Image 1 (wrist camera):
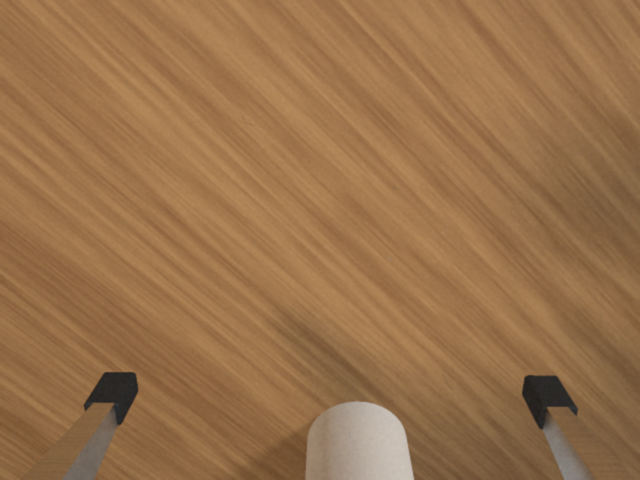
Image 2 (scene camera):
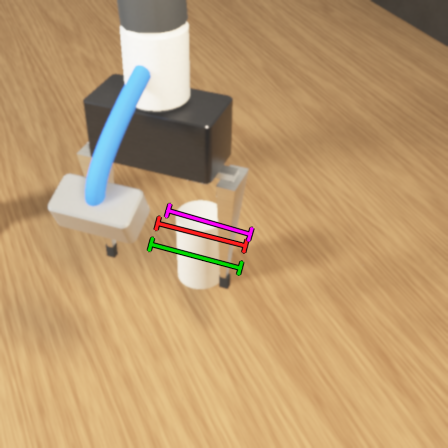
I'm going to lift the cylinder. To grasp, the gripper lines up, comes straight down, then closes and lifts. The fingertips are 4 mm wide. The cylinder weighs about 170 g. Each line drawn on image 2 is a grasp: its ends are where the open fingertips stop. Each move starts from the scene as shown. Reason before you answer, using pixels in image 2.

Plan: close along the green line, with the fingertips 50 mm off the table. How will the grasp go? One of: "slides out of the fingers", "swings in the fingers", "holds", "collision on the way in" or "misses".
Open fingertips: (150, 244) and (240, 268)
Way in: clear.
The fingers overlap it by 35 mm from their tips.
They meet a corner or a slope.
That's too steep for friction to hold.
Answer: slides out of the fingers

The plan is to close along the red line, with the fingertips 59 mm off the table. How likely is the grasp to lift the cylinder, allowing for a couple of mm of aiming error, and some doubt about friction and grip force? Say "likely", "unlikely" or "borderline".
Open fingertips: (157, 223) and (245, 245)
Way in: clear.
The fingers overlap it by 27 mm from their tips.
Width at the pads: 51 mm
Once gripped, the pads press on it head-on.
Weight: about 170 g
Center of mass: (200, 245), 2 mm horizontally from the middle of where it's gripped
The pads can hold that.
Answer: likely
